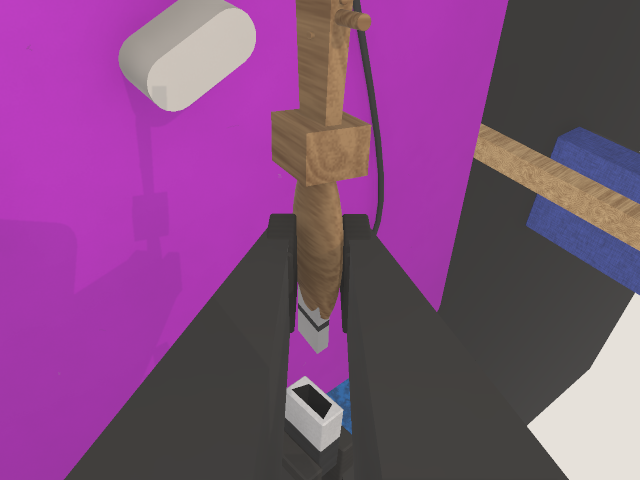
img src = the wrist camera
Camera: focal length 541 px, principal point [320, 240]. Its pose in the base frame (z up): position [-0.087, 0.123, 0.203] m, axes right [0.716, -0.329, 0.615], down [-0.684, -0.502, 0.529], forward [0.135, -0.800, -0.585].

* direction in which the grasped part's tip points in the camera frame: [-0.03, 0.88, 0.47]
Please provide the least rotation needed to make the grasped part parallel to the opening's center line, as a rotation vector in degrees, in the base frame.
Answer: [6, -4, 3]
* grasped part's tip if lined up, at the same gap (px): [317, 347]
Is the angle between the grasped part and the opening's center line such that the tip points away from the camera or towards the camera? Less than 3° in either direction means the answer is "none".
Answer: towards
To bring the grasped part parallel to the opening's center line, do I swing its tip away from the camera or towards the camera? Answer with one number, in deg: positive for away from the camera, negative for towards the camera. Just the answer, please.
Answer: +8
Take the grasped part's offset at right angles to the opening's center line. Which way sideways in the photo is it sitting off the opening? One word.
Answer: left
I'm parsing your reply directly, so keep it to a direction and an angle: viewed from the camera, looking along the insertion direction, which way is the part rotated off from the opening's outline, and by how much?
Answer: clockwise 16°
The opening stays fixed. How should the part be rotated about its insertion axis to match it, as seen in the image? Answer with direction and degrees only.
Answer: counterclockwise 16 degrees
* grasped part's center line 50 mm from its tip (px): [319, 131]
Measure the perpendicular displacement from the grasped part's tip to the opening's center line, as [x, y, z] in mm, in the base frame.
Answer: [-0.6, 0.5, 2.5]
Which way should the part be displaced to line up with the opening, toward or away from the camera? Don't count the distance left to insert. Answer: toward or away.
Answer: toward
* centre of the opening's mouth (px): [313, 398]
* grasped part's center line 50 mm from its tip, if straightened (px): [327, 145]
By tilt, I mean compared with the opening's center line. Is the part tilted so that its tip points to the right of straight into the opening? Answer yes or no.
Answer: yes
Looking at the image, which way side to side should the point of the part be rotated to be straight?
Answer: Left
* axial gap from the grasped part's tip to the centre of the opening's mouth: 19 mm
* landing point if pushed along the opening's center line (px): [310, 391]
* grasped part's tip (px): [313, 340]
